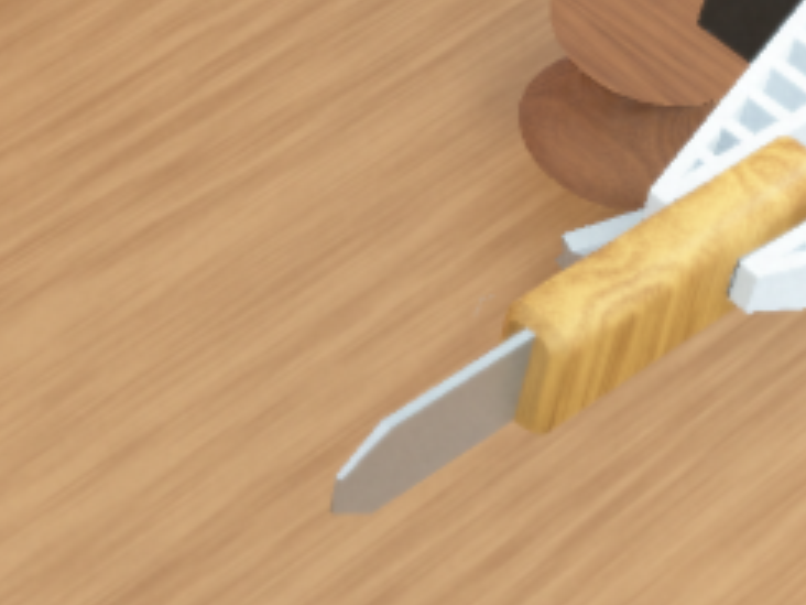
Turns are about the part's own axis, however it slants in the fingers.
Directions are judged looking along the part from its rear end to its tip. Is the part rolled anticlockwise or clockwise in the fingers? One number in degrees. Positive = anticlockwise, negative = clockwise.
+1.6
